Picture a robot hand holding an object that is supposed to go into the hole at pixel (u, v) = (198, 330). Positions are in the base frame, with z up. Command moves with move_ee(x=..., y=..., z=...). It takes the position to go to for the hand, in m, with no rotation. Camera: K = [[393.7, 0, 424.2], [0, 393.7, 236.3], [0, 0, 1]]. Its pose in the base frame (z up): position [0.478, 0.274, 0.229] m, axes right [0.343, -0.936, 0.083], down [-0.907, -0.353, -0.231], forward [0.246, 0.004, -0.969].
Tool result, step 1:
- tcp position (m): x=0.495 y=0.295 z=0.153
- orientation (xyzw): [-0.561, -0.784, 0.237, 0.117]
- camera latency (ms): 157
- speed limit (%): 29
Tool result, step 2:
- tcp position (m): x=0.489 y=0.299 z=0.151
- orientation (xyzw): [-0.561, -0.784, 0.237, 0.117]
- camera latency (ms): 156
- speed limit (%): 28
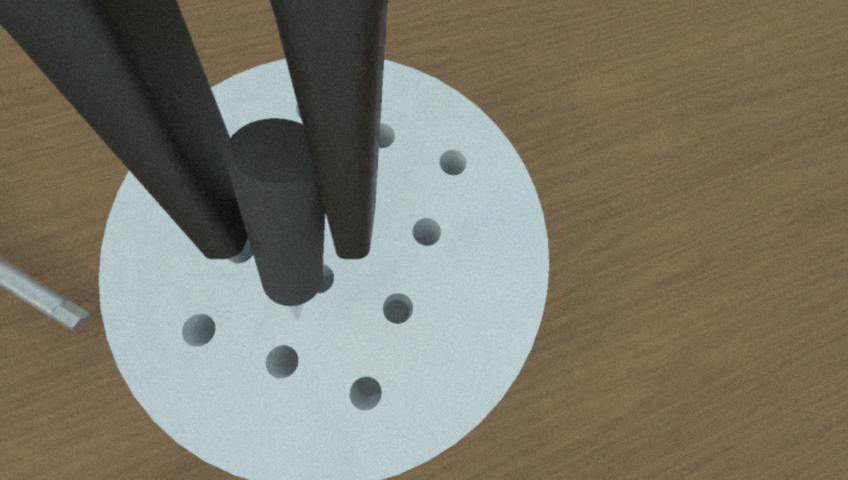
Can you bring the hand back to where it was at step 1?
move_ee(x=0.495, y=0.295, z=0.153)
